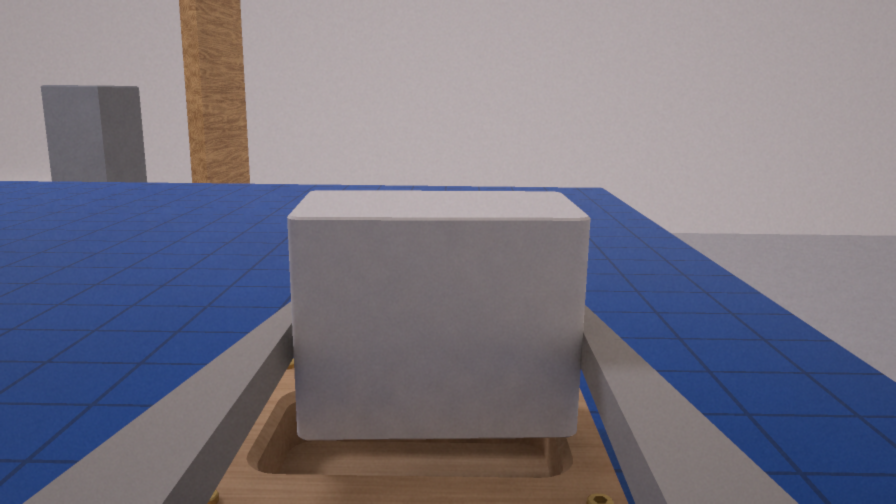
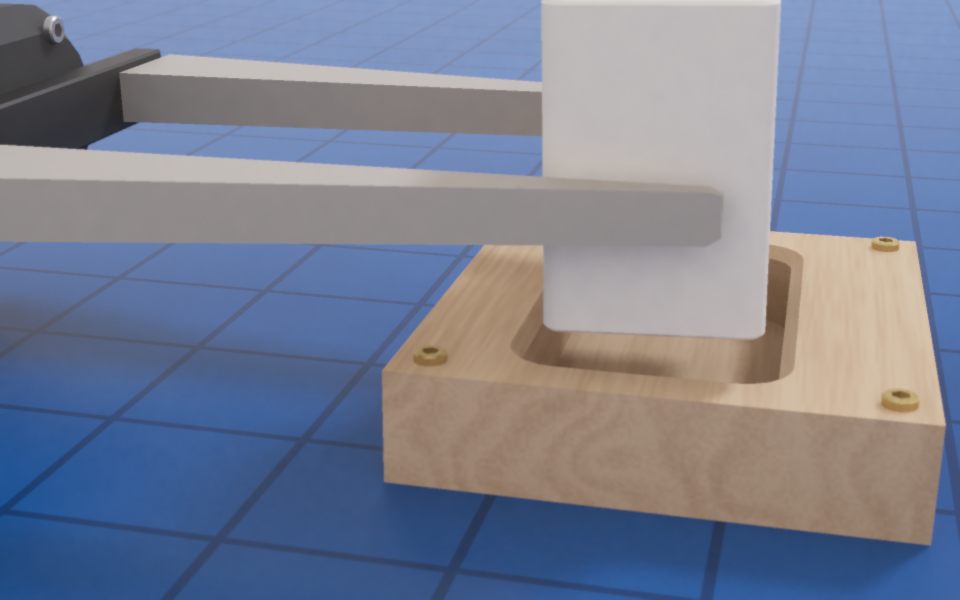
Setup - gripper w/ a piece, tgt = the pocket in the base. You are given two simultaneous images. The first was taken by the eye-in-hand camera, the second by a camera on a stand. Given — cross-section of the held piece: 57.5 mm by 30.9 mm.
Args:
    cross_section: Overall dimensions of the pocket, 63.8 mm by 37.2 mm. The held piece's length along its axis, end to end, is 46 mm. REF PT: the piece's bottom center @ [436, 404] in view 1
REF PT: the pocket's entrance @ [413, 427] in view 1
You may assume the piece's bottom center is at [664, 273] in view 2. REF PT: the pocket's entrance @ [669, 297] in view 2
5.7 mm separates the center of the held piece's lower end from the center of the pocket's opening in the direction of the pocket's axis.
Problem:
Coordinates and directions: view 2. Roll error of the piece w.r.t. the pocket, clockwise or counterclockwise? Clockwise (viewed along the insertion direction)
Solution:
Counterclockwise
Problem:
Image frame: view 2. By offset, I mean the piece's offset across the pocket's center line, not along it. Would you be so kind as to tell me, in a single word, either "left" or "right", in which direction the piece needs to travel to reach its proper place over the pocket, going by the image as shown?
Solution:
right
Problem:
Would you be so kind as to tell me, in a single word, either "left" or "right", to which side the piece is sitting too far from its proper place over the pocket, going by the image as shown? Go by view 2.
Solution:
left
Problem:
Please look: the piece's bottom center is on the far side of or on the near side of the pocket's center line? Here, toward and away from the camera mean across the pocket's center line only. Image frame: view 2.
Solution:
Near side
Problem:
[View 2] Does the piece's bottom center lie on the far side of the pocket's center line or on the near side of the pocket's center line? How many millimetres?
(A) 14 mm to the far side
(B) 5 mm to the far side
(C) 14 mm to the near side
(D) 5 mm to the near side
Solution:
D
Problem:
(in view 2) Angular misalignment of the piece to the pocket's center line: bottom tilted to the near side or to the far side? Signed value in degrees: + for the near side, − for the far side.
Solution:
0
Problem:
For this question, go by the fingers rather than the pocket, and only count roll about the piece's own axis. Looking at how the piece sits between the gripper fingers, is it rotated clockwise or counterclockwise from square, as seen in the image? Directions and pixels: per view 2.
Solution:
Counterclockwise
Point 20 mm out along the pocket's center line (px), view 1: [413, 343]
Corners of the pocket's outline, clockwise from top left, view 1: [291, 390], [544, 394], [567, 472], [249, 468]
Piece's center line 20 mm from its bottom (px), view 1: [437, 320]
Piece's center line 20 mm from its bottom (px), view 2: [667, 148]
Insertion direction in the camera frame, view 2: [0.00, 0.94, 0.33]
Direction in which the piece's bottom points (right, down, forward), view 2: [0.02, 0.94, 0.33]
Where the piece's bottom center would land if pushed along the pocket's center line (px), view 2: [662, 307]
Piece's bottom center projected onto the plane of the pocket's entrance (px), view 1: [436, 428]
